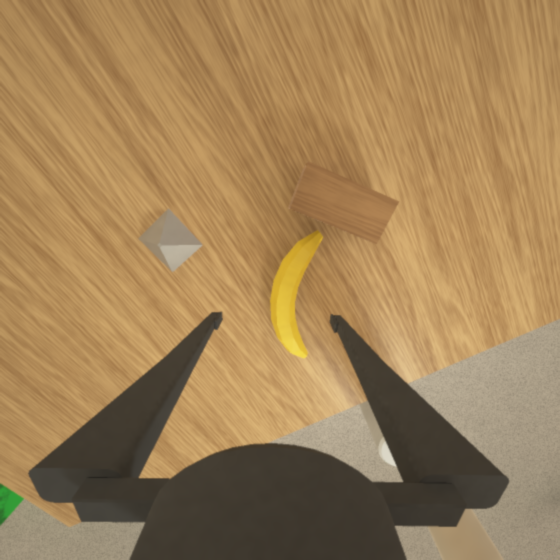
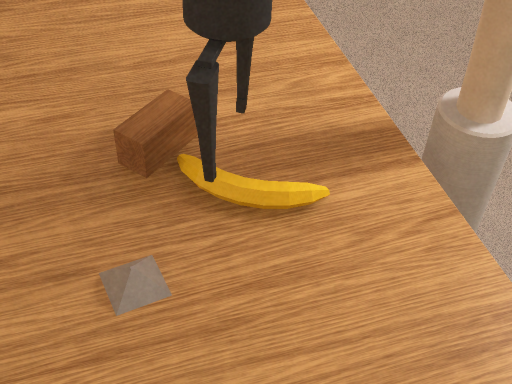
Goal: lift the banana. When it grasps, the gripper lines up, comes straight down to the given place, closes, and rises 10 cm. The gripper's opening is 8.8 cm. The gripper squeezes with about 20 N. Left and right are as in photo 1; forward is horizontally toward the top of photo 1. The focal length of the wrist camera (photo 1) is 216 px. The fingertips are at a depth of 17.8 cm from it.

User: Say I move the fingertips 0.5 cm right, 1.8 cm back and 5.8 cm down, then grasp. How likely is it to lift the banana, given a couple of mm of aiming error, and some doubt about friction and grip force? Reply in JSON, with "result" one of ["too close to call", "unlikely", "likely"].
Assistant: {"result": "too close to call"}

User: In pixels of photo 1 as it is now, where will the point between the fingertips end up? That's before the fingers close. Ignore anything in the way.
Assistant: [281, 305]
